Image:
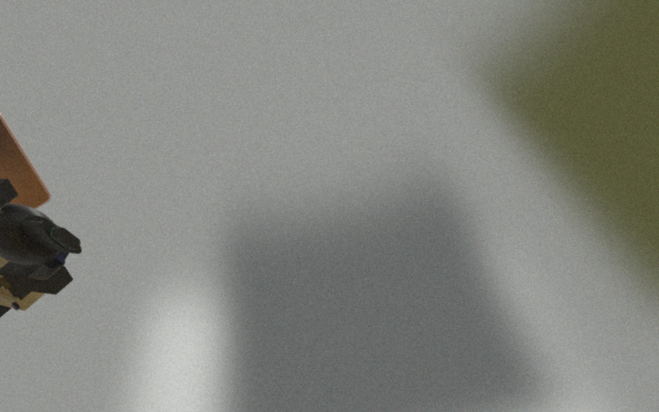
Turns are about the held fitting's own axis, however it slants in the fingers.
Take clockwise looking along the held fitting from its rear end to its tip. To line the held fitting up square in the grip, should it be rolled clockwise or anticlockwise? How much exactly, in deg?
Anticlockwise, 19.9°
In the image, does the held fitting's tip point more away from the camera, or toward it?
Toward
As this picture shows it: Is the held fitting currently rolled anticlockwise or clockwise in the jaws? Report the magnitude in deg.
Anticlockwise, 19.9°
